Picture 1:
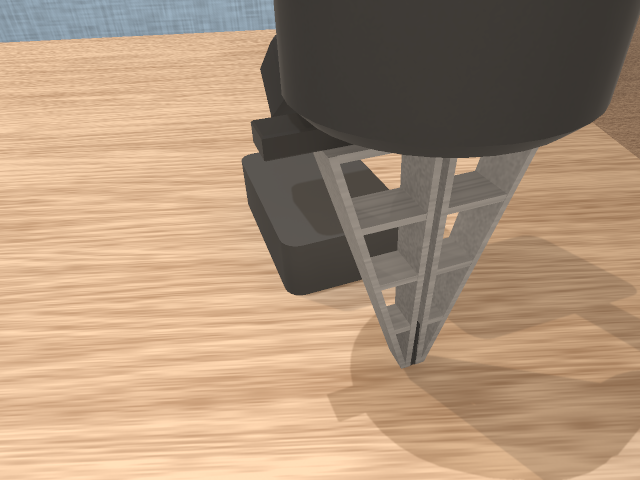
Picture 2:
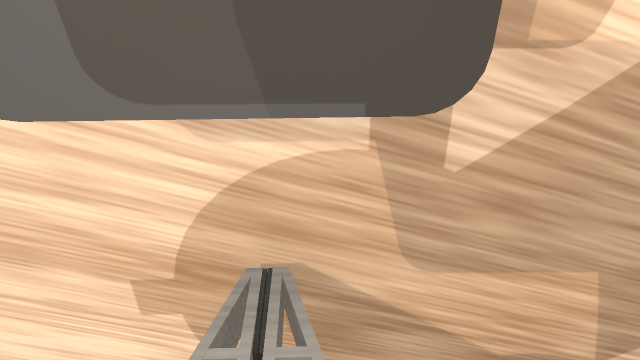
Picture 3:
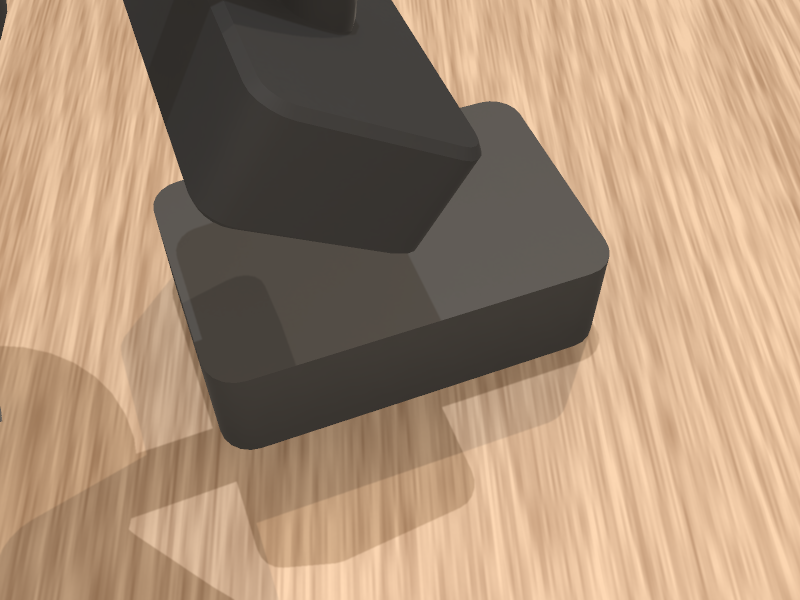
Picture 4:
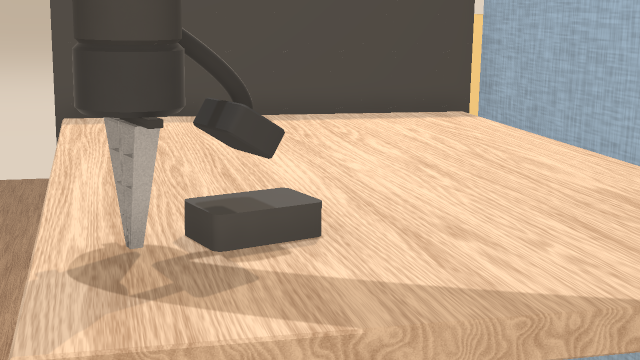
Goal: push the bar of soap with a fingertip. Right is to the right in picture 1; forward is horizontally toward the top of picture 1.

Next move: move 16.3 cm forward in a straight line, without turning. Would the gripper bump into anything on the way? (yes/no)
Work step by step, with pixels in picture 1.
Path of the gripper's tip: (406, 355) to (368, 156)
Height above the table: 0.4 cm to 0.4 cm
After 4.6 cm, a finger hits the bar of soap at (390, 223).
Answer: yes
